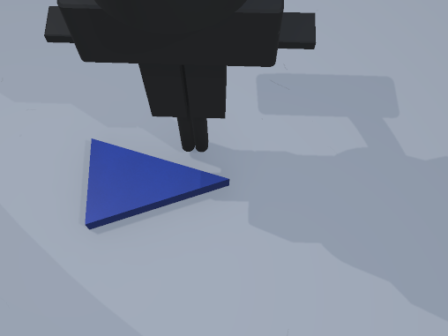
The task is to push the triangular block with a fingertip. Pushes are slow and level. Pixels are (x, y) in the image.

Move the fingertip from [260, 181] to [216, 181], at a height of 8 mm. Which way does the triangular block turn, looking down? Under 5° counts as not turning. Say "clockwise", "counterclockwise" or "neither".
neither
